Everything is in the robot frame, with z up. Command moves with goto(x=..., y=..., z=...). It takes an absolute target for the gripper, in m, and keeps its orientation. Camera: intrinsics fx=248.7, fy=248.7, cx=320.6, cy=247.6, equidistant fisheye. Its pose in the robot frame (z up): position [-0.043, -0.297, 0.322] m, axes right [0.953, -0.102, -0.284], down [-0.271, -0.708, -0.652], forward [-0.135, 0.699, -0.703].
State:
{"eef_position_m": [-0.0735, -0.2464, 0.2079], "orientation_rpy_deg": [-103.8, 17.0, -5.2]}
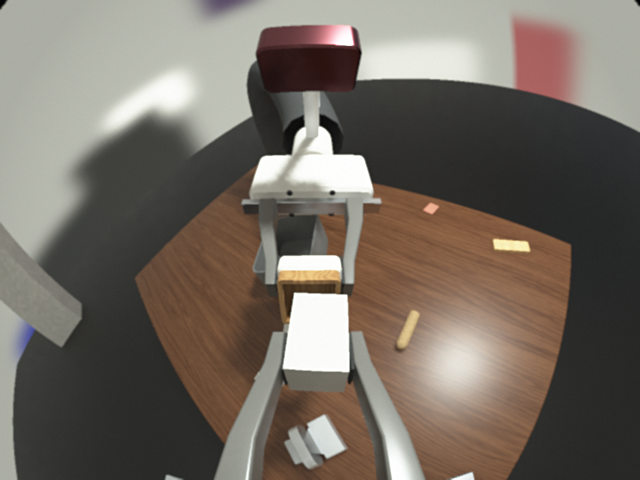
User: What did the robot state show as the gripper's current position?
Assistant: [-0.0735, -0.2464, 0.2079]
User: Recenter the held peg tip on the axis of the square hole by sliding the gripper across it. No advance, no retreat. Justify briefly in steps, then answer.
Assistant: Now at [-0.0735, -0.2464, 0.2079]
Move by [-0.0060, 0.0007, 0.0022]
x: -0.0735 - 0.0060 = -0.0795
y: -0.2464 + 0.0007 = -0.2457
z: 0.2079 + 0.0022 = 0.2101
So: goto(x=-0.0795, y=-0.2457, z=0.2101)
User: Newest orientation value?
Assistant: [-103.8, 17.0, -5.2]
